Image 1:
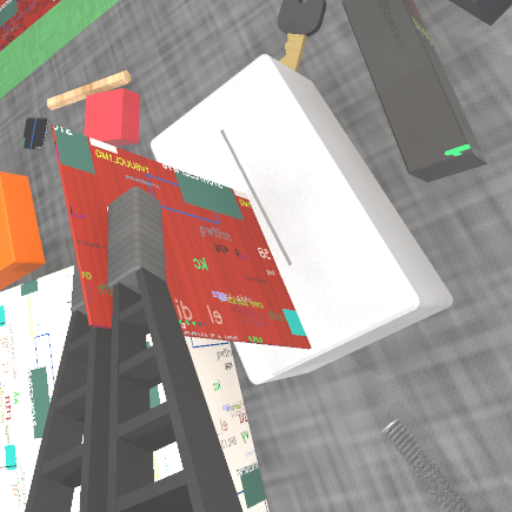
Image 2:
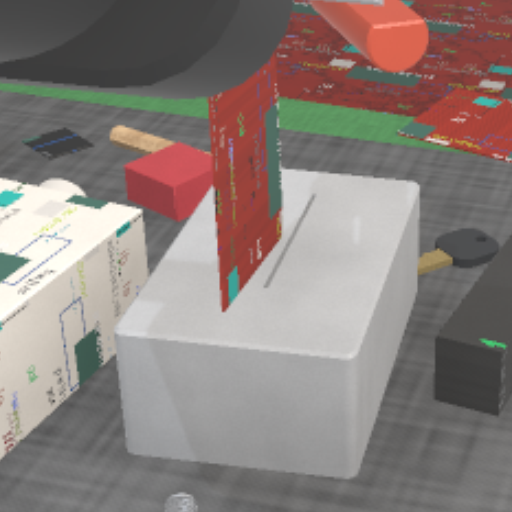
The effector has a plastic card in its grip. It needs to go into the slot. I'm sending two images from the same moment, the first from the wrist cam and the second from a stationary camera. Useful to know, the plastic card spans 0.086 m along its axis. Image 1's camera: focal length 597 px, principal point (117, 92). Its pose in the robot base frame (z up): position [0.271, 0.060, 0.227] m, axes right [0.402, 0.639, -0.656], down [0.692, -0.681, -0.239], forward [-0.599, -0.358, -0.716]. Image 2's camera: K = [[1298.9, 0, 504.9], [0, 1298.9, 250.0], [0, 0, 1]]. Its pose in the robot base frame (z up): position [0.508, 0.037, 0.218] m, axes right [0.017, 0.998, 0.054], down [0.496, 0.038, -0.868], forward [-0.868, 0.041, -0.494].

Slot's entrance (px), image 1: (253, 192)
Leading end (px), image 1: (275, 264)
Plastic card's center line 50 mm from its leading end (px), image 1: (171, 238)
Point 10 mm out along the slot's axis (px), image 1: (238, 189)
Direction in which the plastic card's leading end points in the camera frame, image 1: [0.73, 0.32, 0.61]
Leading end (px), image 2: (255, 270)
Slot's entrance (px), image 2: (291, 238)
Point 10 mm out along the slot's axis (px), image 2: (290, 206)
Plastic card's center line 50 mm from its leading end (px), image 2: (244, 83)
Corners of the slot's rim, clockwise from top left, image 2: (311, 196), (315, 196), (268, 285), (264, 285)
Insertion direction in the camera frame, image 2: [-0.05, 0.87, 0.49]
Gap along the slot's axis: 4 mm
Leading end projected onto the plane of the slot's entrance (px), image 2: (255, 283)
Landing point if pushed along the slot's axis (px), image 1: (280, 264)

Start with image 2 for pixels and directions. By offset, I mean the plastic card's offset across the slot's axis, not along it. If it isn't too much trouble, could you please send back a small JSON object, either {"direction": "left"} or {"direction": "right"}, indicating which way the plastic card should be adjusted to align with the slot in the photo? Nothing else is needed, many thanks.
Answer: {"direction": "right"}

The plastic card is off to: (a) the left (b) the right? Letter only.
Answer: a

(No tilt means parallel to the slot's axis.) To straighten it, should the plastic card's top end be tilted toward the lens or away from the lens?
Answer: Toward the lens, 9 degrees.

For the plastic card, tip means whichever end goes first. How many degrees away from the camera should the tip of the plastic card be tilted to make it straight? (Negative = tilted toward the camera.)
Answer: 9°

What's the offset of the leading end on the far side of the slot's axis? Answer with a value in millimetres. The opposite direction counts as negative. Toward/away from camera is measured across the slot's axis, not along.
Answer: -24

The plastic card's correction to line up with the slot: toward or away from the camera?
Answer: Away
